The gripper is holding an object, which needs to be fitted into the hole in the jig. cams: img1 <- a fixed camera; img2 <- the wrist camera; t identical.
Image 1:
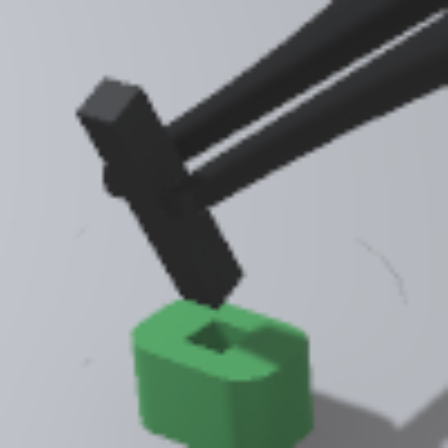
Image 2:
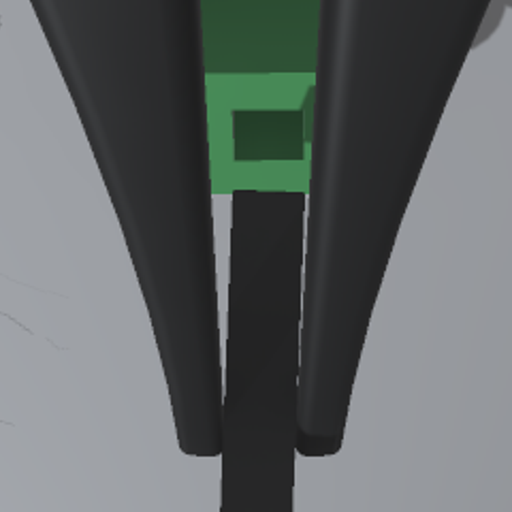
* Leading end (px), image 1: [213, 287]
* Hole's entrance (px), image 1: [217, 336]
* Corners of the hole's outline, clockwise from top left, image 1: [183, 340], [214, 319], [252, 332], [221, 353]
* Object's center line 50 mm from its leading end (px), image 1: [124, 128]
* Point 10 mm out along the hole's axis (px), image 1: [214, 296]
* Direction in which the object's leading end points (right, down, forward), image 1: [0.26, 0.58, 0.77]
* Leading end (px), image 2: [268, 200]
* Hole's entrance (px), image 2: [268, 135]
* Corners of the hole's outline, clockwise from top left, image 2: [231, 110], [305, 109], [303, 160], [234, 160]
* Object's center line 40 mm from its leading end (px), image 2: [258, 476]
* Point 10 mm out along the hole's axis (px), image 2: [268, 189]
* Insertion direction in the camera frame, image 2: [0.00, -0.92, 0.39]
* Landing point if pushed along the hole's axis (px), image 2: [268, 135]
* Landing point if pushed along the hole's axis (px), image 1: [218, 336]

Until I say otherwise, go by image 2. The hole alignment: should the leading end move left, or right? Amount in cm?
0.0 cm

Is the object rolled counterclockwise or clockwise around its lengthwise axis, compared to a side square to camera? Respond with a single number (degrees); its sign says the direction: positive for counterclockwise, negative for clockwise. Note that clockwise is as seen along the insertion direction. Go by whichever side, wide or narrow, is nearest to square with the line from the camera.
+1

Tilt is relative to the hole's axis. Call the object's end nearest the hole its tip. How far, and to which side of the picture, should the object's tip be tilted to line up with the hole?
2° to the left

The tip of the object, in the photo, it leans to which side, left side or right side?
right

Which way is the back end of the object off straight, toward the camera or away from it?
Away from the camera, by 23°.

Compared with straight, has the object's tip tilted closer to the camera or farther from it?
Closer to the camera.

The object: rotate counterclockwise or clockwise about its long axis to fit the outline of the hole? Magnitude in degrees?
Counterclockwise, 1°
